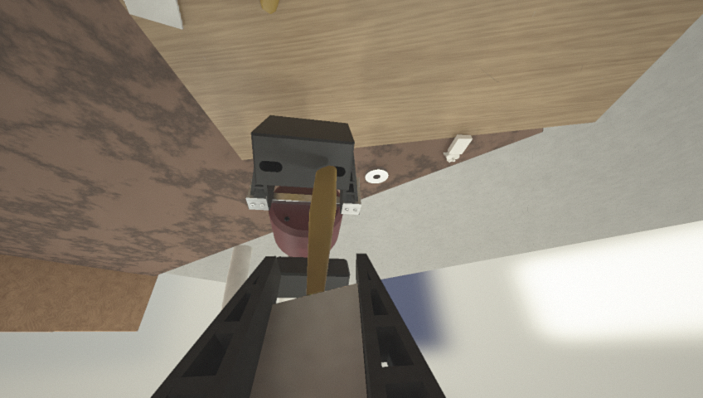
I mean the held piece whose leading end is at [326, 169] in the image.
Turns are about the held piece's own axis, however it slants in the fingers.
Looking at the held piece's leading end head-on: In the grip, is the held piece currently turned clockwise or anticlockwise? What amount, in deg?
clockwise, 19°
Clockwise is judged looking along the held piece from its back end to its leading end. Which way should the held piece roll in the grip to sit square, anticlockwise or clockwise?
clockwise
